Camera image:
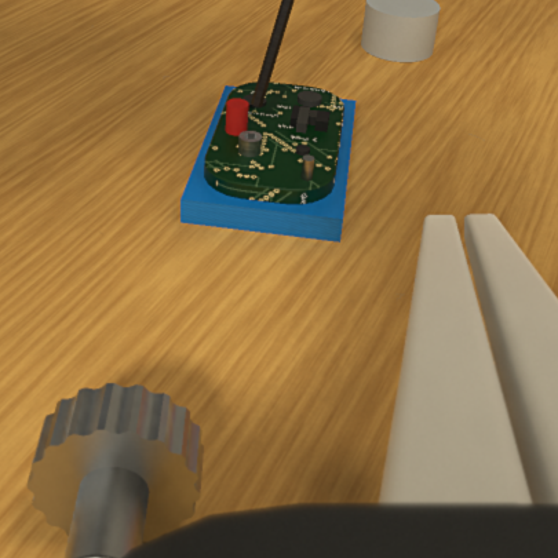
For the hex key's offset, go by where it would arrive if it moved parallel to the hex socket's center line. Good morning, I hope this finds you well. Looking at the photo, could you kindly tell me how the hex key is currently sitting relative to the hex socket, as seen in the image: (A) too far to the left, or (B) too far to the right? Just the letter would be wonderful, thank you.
B

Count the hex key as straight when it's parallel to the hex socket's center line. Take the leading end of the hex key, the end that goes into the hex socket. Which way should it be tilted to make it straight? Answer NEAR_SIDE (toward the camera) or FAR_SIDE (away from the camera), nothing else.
FAR_SIDE

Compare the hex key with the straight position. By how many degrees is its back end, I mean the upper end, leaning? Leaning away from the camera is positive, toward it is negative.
+7°

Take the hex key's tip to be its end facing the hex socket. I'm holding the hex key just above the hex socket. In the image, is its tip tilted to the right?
No
